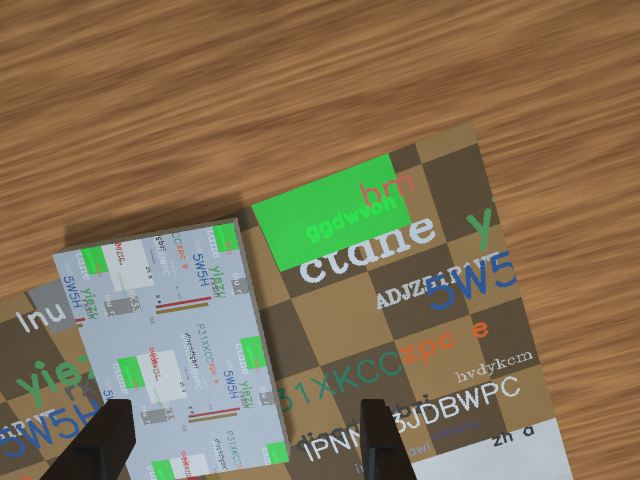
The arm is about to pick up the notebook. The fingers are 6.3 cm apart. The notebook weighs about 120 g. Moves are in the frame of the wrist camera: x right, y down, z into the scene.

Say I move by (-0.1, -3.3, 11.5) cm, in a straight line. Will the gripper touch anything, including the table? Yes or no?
Yes
